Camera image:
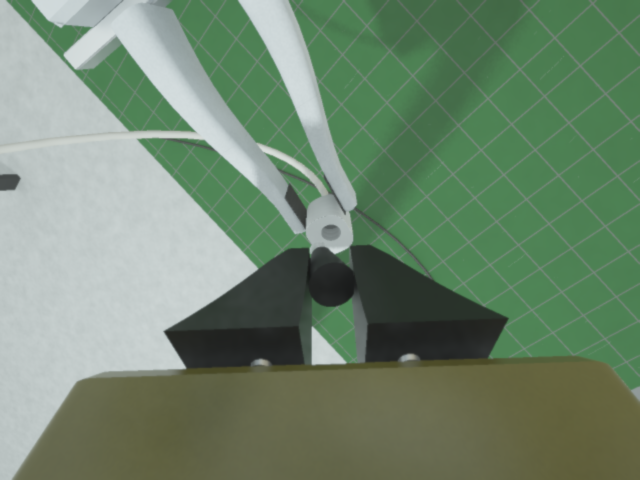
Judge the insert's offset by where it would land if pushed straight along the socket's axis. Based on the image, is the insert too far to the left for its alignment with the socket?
Yes
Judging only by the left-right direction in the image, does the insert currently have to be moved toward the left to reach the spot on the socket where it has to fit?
No
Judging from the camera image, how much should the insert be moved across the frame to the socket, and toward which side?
6 mm toward the right
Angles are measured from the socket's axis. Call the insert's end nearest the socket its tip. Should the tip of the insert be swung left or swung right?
It should be swung right.
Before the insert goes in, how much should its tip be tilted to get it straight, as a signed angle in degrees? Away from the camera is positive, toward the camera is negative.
-20°
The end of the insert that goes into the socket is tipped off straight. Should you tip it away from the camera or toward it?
toward
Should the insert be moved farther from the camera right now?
No
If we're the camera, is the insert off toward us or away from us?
away from us
